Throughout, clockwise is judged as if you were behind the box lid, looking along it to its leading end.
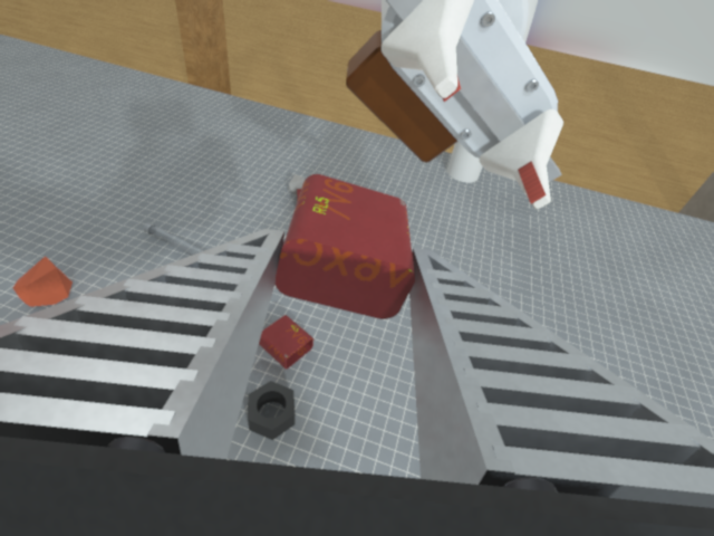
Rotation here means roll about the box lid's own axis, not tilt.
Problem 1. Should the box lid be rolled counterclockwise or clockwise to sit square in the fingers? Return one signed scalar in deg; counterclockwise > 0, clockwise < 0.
+9

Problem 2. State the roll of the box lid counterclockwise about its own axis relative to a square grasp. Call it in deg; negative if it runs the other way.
-9
